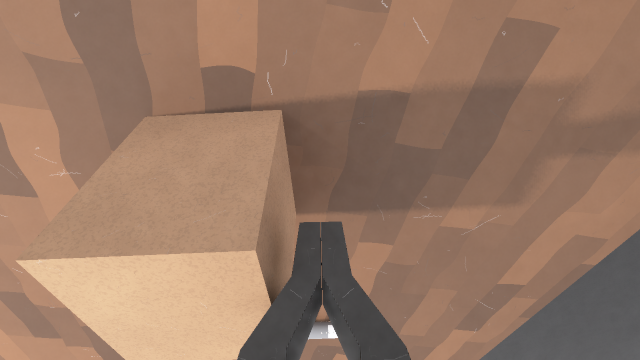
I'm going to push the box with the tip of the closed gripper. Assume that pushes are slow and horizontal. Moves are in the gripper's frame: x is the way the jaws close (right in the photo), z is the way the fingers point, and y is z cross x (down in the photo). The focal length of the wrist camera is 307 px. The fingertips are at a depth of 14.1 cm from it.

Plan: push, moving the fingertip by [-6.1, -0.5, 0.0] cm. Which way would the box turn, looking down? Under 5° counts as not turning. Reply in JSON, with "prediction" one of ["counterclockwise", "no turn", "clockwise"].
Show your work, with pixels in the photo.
The push goes from [320, 237] to [184, 233].
In the photo, it goes mostly left.
The center of mass is at [210, 228]. Projected to the push's height, it's at [201, 252].
The push's line passes above the center of mass.
Pushing left, above the center of mass, turns it counterclockwise.
Answer: {"prediction": "counterclockwise"}
